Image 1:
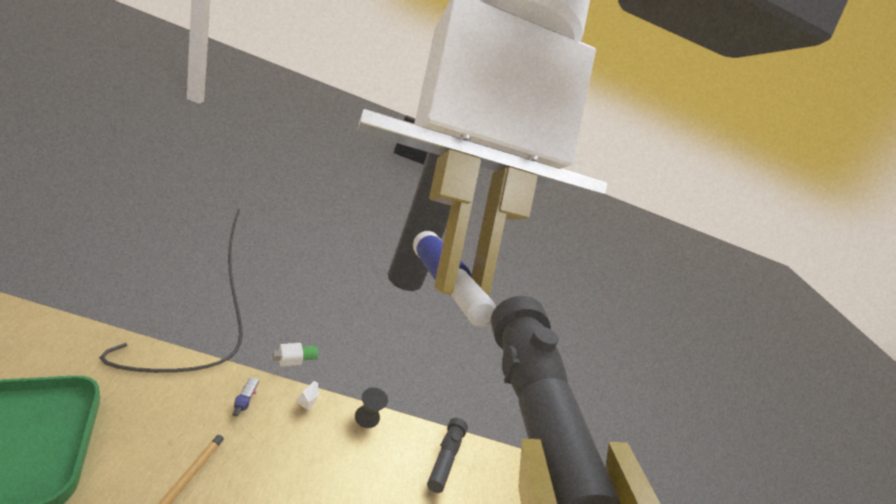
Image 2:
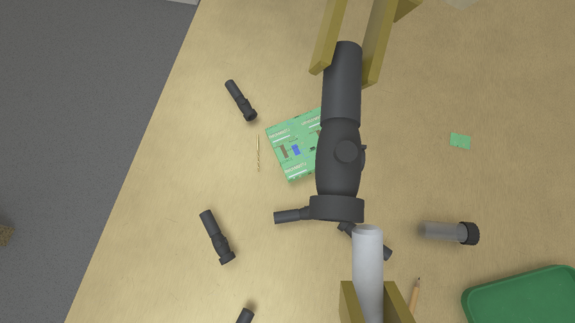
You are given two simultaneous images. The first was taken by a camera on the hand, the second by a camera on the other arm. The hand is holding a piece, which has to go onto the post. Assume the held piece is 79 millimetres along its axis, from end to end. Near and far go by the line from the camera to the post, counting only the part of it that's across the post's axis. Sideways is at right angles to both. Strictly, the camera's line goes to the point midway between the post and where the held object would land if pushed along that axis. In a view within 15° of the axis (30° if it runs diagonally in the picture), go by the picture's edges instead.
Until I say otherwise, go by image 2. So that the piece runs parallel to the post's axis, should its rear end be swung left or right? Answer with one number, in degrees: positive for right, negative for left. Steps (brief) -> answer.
Leading end at (335, 220)
50 mm back along its center line: (340, 108)
If it were straight, that would be at (334, 97)
The difference has a component of 4.5 px right
At about 2.37 px/mm, that's 4.5 / 2.37 = 1.9 mm
Its rear end leans asin(1.9 / 50) = 2° that way, so its leading end points left
Final answer: -2
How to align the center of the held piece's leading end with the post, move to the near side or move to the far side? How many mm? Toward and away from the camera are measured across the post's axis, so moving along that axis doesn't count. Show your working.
Image 2: leading end at (335, 220), post at (367, 226)
Image 1: leading end at (517, 317), post at (483, 314)
Let g be the gap along the axis, d the offset away from image 2's camera, and s the offset to the right in image 2
s ≈ -12.7 mm
In image 2 it looks 1.7 mm out along the axis: 0.97 g + 0.25 d + 0.01 s = 1.7
In image 1 it looks 9.7 mm across the axis (right is positive): -0.91 d - 0.41 s = 9.7
Solving: g = 3.2 mm, d = -4.9 mm
Final answer: 4.9 mm to the far side
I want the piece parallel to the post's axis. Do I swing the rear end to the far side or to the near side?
Near side
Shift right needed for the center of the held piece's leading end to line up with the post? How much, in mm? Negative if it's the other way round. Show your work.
Leading end at (335, 220), post at (367, 226)
Gap along the axis ≈ 3.2 mm
Pushed straight on, it lands at (335, 228)
Its miss has a component of 31.6 px left
Scale that way ≈ 2.49 px/mm
Offset = 31.6 / 2.49 = 12.7 mm
Final answer: 12.7
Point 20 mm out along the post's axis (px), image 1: (501, 336)
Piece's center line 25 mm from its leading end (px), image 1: (532, 361)
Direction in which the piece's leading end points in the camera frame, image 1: [-0.08, -0.49, 0.87]
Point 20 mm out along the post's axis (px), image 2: (366, 179)
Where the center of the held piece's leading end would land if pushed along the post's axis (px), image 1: (514, 314)
